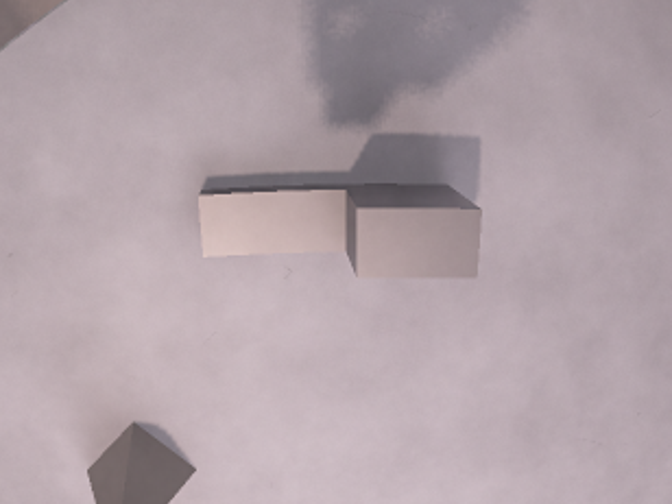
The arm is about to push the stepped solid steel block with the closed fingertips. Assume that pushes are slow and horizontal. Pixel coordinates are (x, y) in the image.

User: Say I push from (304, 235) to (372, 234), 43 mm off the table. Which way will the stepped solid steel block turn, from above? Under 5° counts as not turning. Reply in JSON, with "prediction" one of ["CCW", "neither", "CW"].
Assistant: {"prediction": "neither"}
